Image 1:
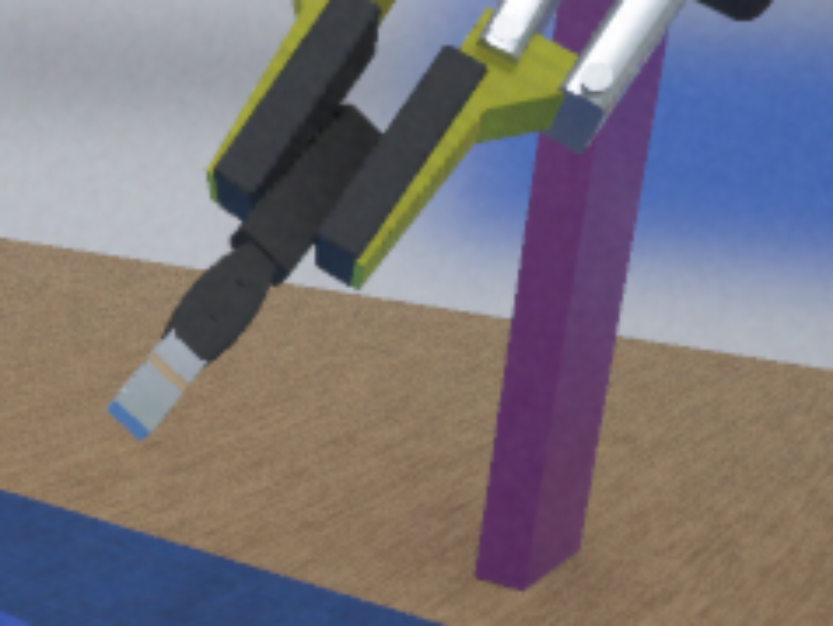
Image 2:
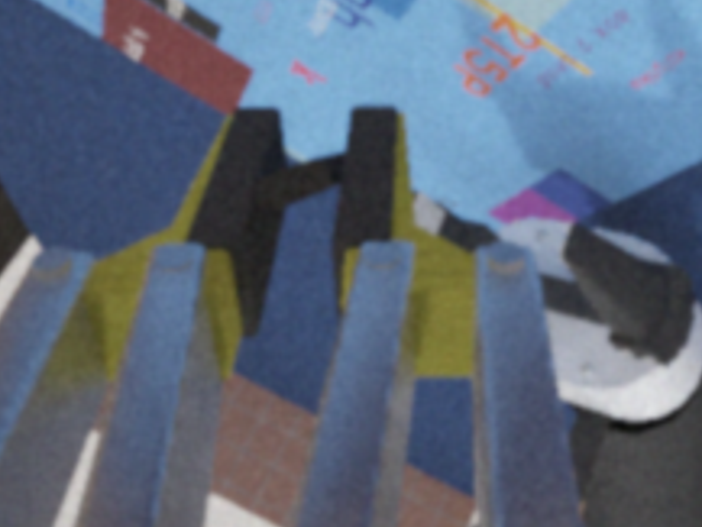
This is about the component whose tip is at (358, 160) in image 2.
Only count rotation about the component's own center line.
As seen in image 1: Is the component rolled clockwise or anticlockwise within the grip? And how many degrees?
20 degrees clockwise
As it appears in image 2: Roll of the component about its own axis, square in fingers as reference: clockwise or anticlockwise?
anticlockwise
